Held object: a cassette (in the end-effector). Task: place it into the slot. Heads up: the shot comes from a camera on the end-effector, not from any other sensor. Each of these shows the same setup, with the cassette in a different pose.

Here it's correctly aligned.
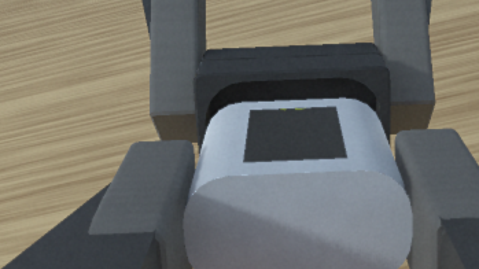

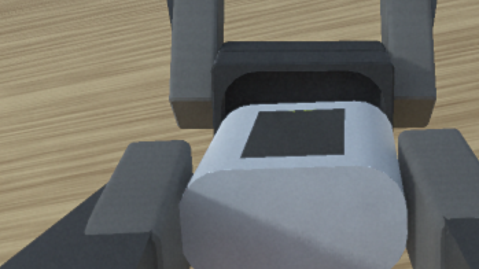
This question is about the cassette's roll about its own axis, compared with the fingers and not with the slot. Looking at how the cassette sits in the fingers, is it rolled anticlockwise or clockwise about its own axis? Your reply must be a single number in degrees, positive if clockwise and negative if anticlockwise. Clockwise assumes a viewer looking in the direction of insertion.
0

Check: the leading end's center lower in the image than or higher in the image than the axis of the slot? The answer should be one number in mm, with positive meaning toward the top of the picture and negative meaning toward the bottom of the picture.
0.4

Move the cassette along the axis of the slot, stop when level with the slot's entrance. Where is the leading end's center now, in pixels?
(305, 114)

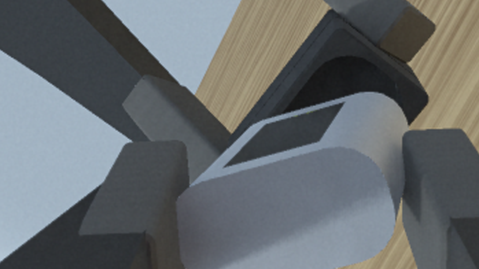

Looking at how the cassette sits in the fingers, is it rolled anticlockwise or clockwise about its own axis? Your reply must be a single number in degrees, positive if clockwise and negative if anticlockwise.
-15

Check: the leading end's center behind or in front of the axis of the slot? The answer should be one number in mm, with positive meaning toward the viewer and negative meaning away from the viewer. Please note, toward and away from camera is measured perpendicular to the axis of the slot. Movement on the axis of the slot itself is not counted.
0.4

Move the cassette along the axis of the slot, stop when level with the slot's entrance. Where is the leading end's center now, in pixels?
(322, 137)

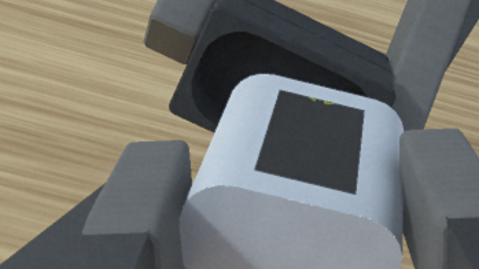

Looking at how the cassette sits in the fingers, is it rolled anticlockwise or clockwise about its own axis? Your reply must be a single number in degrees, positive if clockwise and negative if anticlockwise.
14

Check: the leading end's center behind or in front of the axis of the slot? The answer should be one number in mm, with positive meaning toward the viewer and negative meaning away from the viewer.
-1.7

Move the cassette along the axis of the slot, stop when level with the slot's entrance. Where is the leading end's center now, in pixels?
(314, 116)

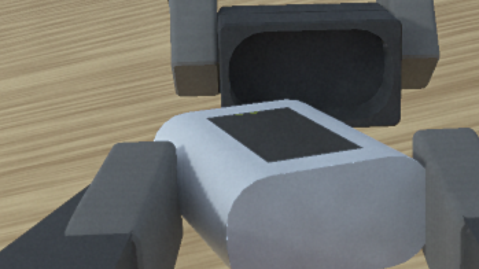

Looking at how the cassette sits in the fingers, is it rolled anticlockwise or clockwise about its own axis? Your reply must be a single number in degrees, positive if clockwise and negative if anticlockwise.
0

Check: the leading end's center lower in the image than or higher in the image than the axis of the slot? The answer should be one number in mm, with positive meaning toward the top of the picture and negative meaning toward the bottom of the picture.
-6.7

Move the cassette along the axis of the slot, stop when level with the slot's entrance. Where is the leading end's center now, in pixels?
(236, 114)

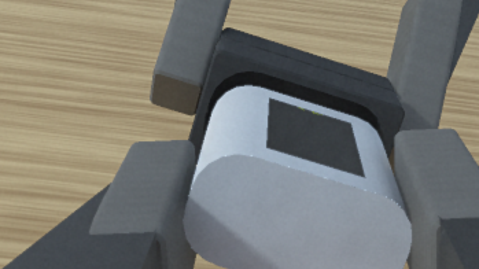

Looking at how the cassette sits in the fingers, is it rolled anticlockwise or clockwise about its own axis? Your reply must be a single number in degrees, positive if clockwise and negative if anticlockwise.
20

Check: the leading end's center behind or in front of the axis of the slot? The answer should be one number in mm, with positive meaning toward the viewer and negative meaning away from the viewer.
0.1

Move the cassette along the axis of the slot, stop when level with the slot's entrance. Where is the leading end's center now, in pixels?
(294, 134)
